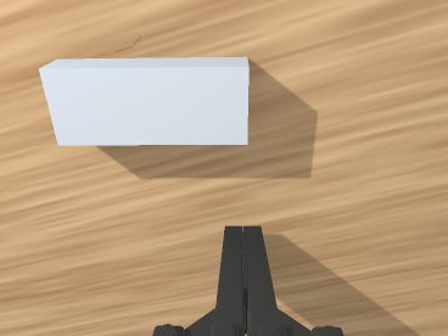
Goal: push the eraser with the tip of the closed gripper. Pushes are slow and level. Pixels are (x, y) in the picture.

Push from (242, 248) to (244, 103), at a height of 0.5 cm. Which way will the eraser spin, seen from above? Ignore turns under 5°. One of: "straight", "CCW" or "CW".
CCW
